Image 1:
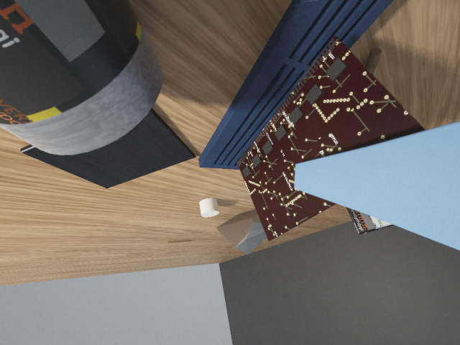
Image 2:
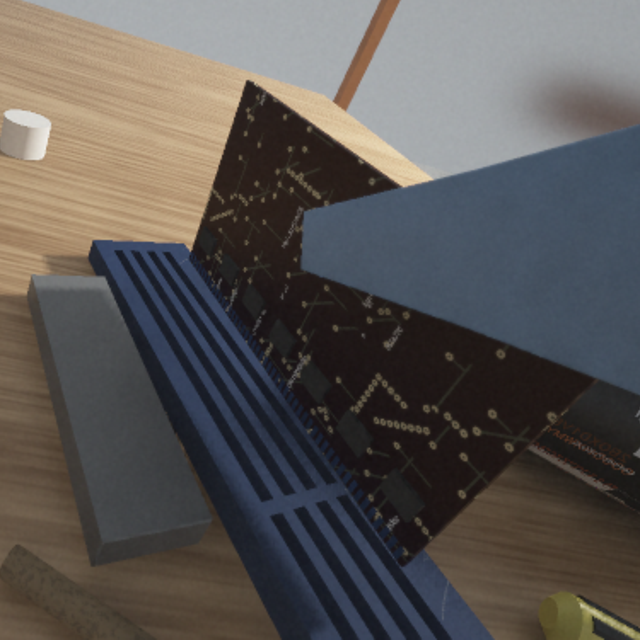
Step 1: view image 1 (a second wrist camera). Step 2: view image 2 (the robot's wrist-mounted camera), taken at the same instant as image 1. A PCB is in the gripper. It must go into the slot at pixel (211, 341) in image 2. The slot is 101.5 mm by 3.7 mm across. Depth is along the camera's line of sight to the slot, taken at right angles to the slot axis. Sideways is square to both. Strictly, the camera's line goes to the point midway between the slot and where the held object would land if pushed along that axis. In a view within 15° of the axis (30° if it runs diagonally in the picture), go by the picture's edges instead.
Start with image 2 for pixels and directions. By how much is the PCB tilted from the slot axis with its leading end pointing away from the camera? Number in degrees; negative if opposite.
+7
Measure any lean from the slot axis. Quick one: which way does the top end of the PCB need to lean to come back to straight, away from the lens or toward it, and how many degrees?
Away from the lens, 7°
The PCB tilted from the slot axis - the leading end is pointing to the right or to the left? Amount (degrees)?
Right, 2 degrees
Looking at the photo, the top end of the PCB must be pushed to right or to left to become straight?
right
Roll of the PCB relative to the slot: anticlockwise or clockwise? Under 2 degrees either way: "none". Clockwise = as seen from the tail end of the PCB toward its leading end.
none
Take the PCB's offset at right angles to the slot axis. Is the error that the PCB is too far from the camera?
No
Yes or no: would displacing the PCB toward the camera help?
No
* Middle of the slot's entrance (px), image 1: [250, 128]
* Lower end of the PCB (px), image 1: [273, 116]
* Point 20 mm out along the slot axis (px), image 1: [257, 150]
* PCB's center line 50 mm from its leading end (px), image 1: [312, 186]
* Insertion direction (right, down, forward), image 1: [-0.20, -0.87, 0.46]
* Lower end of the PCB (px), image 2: [269, 373]
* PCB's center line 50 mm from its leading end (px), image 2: [346, 219]
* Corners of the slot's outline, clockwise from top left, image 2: [146, 252], [155, 252], [315, 484], [304, 487]
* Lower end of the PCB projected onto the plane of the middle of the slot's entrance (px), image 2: [253, 401]
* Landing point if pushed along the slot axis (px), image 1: [268, 103]
